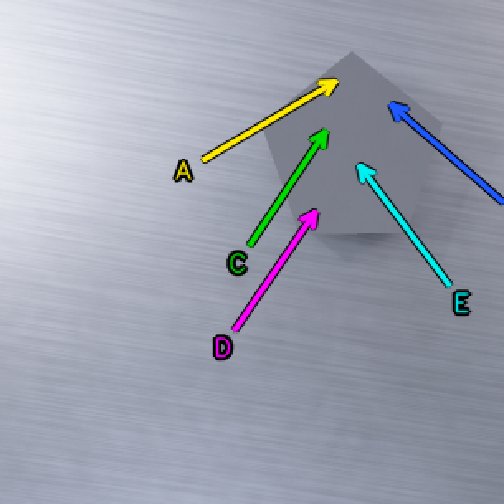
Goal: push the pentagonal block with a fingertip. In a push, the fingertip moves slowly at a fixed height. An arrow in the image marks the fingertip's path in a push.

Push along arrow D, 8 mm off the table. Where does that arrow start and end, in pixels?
From (235, 329) to (315, 212)

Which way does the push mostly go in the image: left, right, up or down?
up

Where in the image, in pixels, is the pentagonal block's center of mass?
(351, 157)

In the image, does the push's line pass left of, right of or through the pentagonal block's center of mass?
Through it

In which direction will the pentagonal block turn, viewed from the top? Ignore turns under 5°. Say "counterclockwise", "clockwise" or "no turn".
no turn
